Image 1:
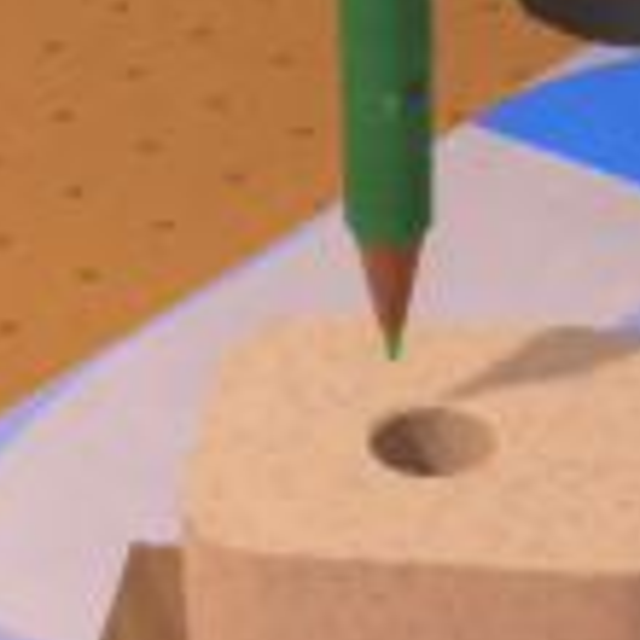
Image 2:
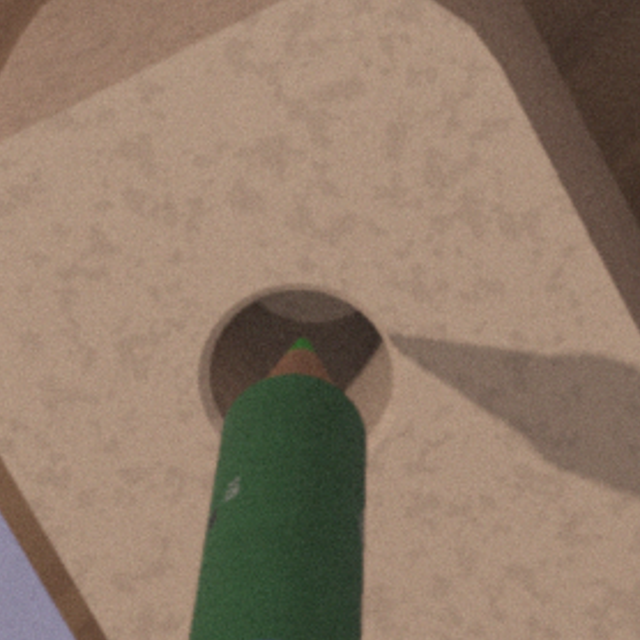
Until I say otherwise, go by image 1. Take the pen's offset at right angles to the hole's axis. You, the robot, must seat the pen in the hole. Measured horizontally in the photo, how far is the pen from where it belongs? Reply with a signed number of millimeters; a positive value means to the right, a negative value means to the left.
-4.8 mm

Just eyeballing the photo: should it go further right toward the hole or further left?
It should go further right.

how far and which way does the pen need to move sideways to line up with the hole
4.8 mm right

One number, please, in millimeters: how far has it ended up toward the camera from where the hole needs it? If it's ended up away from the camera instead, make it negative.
-4.0 mm
